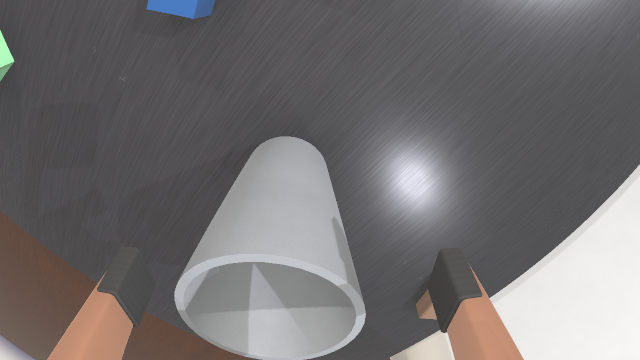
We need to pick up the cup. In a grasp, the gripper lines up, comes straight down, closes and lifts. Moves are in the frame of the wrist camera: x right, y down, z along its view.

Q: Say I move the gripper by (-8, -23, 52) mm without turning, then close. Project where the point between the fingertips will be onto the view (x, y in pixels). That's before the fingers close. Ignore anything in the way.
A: (278, 191)

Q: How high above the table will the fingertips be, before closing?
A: 51 mm

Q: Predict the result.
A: It's held firmly, and lifts cleanly.

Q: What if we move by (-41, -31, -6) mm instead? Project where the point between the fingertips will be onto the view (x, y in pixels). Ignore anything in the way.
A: (151, 173)

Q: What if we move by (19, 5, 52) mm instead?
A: (336, 251)

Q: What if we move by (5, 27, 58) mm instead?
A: (309, 292)

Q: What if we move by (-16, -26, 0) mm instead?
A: (231, 189)
